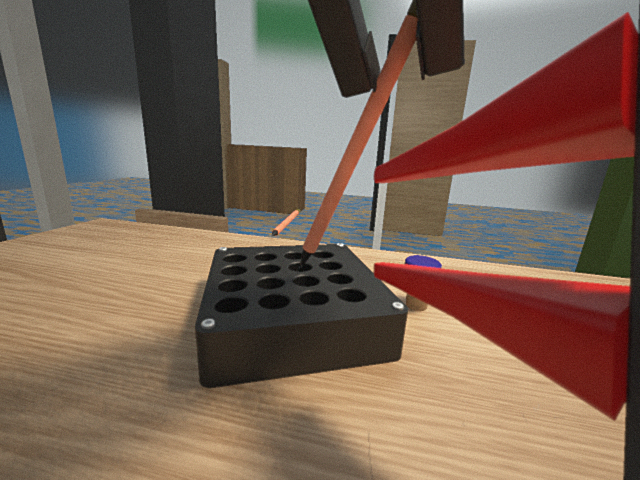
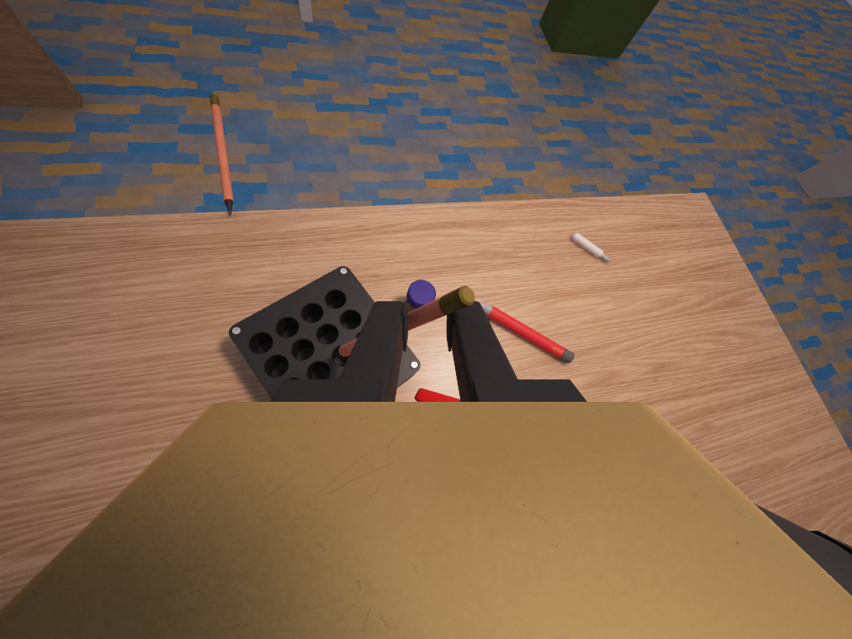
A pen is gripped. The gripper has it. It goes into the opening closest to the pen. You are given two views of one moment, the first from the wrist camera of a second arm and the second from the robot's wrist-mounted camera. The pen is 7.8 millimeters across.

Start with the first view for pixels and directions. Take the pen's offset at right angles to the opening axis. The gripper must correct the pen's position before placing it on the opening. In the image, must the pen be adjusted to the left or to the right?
To the right

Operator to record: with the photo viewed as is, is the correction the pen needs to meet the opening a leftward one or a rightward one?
Rightward

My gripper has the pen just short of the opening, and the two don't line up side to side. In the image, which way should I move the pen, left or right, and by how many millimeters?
Right, 4 mm

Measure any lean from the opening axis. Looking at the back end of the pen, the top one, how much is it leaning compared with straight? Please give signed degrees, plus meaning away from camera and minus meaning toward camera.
-12.7°

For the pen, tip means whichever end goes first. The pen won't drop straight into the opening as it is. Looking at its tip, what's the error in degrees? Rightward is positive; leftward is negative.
-19.2°
